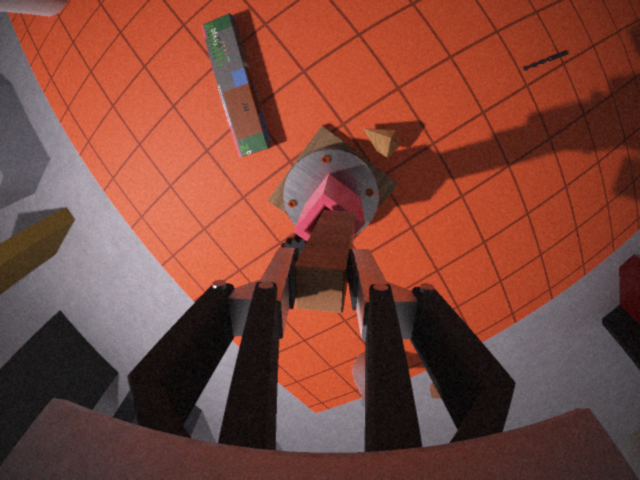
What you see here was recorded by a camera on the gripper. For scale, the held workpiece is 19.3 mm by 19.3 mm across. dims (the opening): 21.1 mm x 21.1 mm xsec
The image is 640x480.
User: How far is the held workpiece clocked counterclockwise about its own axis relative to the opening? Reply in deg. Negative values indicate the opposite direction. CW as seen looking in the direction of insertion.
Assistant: 36

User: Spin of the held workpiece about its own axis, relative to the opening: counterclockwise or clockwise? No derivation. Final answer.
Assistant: Counterclockwise

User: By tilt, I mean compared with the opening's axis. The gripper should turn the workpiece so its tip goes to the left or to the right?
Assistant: So the tip goes to the left.

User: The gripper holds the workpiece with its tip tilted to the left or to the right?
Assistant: The tip is tilted to the right.

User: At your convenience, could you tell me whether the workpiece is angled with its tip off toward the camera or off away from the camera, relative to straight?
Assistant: Away

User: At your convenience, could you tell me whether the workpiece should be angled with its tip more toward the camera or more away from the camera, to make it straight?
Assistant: Toward

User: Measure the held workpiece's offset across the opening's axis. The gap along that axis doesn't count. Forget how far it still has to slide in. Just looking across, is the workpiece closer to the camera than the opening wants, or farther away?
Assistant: closer
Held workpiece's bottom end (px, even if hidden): (339, 225)
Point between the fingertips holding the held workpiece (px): (323, 263)
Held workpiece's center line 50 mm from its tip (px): (329, 258)
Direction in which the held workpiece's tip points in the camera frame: [0.15, -0.35, 0.93]
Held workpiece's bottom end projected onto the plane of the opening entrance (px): (339, 222)
